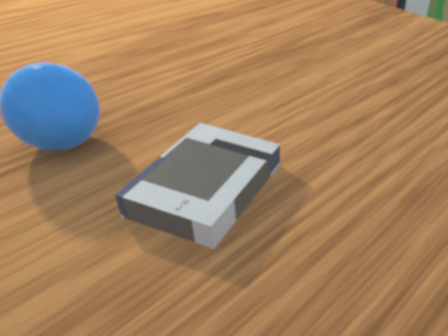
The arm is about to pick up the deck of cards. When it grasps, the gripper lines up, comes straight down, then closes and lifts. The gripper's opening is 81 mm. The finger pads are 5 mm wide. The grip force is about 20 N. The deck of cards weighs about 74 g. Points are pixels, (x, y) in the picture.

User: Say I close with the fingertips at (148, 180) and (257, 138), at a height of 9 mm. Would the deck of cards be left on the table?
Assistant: Yes
